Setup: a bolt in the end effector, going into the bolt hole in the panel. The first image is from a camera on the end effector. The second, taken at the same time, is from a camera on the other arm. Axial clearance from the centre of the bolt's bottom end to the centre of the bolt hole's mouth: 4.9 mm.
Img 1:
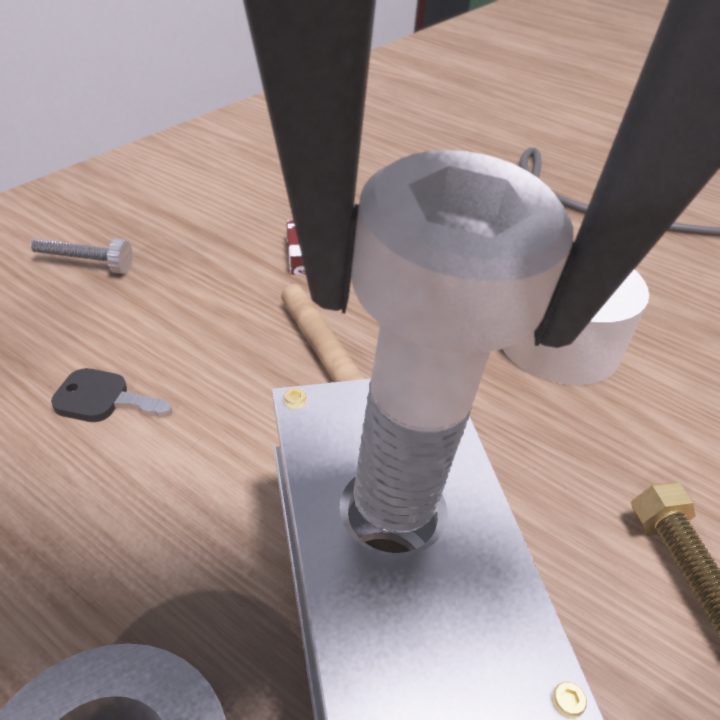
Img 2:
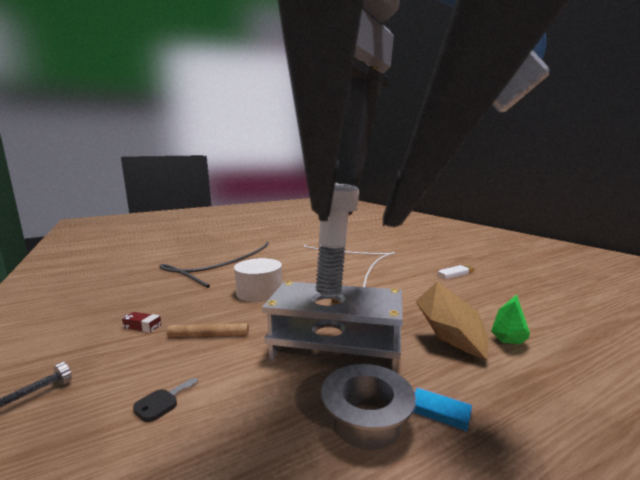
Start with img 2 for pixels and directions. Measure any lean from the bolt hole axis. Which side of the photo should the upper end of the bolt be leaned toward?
The left.
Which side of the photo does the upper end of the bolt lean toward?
The right.
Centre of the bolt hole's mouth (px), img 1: [393, 508]
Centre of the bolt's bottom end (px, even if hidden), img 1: [395, 495]
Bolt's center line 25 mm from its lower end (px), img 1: [412, 428]
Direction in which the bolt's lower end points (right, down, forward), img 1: [-0.10, 0.68, 0.73]
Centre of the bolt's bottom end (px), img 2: [328, 292]
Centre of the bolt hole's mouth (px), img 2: [328, 298]
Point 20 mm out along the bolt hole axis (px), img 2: [328, 272]
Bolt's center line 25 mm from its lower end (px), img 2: [331, 259]
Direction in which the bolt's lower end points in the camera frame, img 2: [-0.06, 0.97, 0.25]
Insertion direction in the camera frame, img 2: [0.02, 0.97, 0.25]
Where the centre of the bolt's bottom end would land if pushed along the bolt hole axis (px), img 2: [328, 298]
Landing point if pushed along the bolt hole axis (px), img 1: [393, 508]
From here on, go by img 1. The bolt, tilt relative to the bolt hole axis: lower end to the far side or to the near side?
Far side
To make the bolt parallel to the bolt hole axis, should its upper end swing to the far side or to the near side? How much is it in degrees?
3.7 degrees to the far side
